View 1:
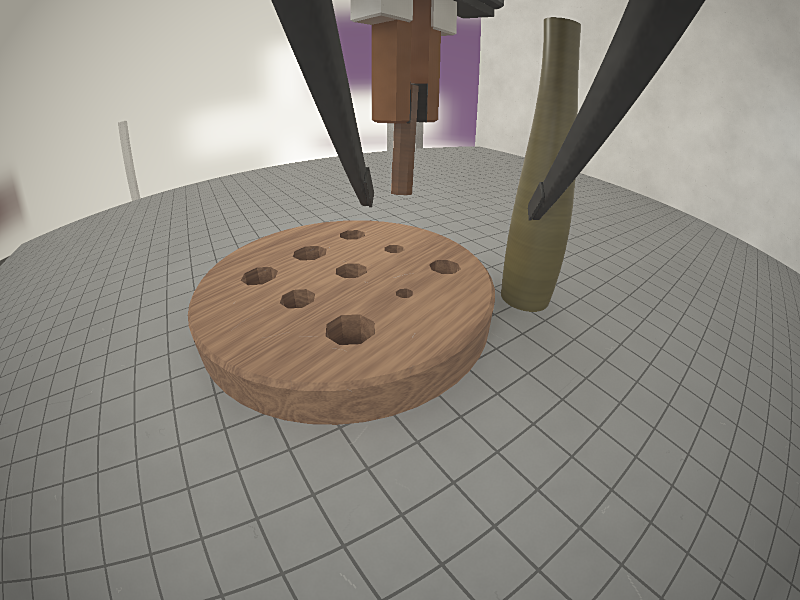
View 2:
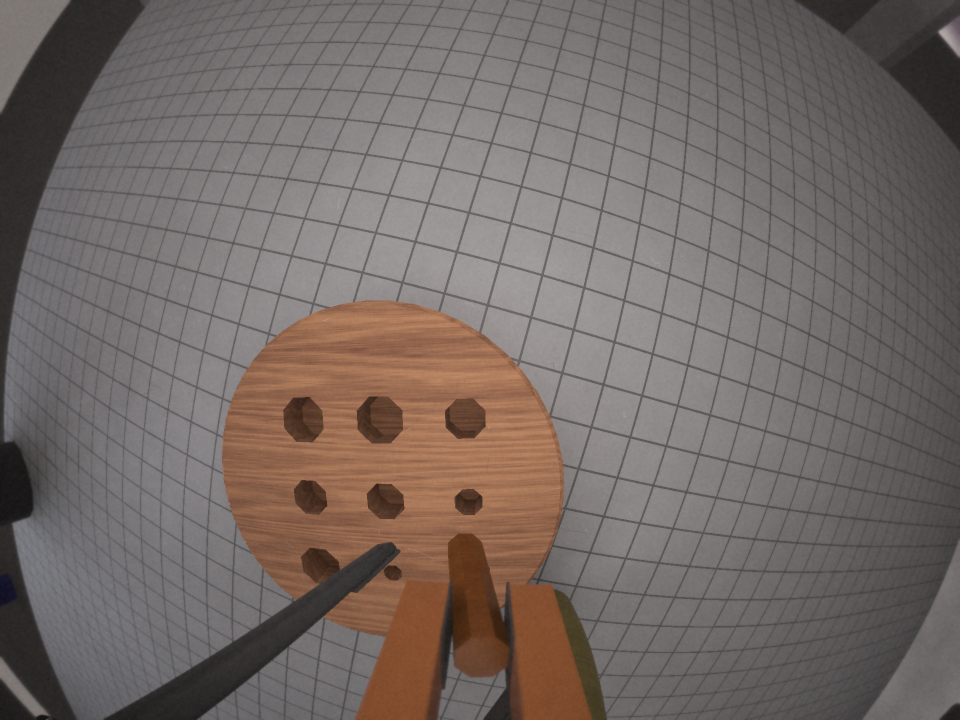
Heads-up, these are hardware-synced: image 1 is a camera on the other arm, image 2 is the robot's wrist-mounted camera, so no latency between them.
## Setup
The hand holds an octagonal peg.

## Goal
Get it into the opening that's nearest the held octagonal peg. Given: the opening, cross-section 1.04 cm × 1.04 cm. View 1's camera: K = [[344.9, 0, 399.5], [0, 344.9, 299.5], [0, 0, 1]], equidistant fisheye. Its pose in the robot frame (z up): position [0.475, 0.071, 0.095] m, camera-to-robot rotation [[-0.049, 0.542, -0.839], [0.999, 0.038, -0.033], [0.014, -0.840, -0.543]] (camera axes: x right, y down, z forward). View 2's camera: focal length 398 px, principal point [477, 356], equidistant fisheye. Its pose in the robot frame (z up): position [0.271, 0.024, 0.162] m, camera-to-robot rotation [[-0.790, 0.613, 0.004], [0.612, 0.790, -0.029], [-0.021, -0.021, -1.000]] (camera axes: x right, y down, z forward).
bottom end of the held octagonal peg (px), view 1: [401, 193]
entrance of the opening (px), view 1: [394, 248]
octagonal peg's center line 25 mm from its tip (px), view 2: [471, 587]
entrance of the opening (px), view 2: [468, 502]
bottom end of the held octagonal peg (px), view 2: [465, 548]

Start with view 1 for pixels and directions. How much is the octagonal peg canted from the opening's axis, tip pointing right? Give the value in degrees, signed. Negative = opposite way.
-2.1

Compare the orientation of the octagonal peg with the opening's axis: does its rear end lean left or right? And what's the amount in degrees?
2.1 degrees right
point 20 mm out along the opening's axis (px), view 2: [466, 522]

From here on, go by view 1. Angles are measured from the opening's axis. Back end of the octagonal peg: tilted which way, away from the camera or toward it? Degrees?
Away from the camera, 6.4°

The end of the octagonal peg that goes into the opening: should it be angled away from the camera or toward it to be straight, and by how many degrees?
Away from the camera, 6.4°
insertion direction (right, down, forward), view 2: [0.02, 0.02, 1.00]

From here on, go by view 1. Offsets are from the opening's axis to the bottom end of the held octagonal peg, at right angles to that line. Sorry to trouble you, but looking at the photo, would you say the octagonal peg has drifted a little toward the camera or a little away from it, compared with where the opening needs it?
toward

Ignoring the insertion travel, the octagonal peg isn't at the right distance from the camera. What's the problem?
It's too close to the camera.
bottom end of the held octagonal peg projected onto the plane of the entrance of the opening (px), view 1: [400, 250]
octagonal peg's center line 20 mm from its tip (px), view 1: [403, 153]
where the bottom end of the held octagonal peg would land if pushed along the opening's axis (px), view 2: [469, 512]
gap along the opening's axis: 31.3 mm
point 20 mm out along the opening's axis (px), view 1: [394, 213]

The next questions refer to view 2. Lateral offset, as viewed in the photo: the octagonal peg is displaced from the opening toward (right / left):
Right

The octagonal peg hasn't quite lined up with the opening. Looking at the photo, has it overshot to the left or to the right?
It has overshot to the right.
